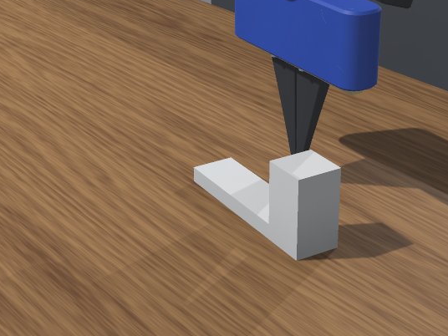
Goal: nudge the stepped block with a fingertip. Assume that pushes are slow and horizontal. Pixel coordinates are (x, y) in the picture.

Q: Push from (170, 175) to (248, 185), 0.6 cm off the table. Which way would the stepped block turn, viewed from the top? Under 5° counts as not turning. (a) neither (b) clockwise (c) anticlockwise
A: b
